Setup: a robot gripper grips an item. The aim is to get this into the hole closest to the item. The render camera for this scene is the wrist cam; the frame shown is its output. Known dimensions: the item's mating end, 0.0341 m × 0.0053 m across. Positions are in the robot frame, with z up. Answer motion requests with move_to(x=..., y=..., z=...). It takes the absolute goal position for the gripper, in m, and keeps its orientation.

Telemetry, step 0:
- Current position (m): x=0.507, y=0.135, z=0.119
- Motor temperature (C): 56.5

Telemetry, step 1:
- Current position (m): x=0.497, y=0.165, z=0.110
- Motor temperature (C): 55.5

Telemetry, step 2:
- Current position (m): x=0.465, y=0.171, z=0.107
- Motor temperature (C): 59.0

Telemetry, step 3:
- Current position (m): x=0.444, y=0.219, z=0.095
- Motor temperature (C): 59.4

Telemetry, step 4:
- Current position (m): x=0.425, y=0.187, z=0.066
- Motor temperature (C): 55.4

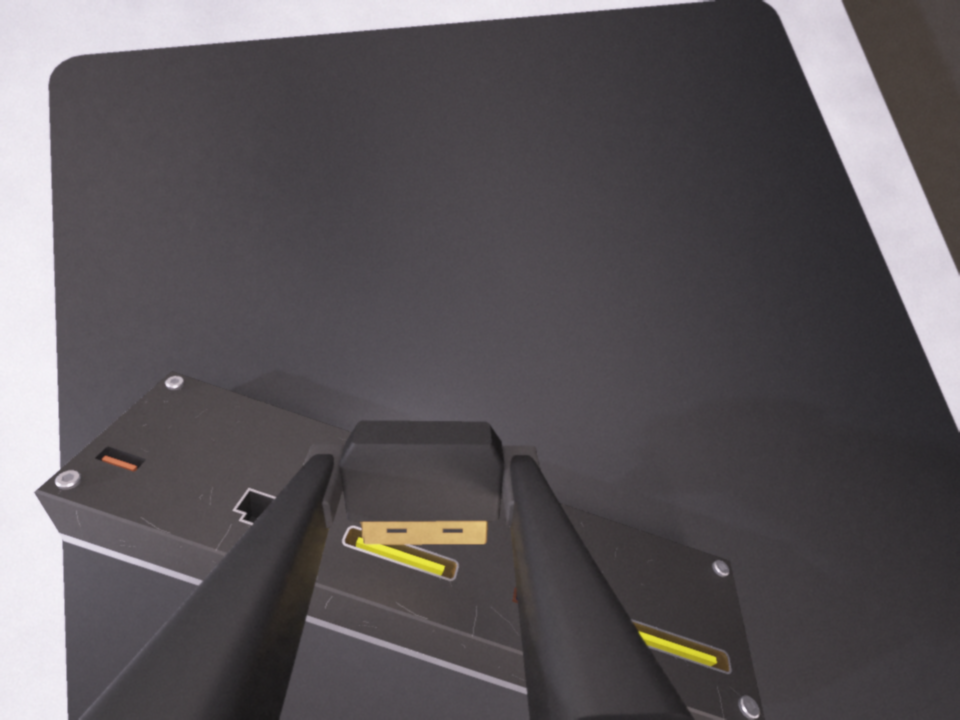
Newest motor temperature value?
55.4 C
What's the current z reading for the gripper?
0.066
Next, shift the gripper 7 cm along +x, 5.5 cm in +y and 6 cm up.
move_to(x=0.495, y=0.242, z=0.126)
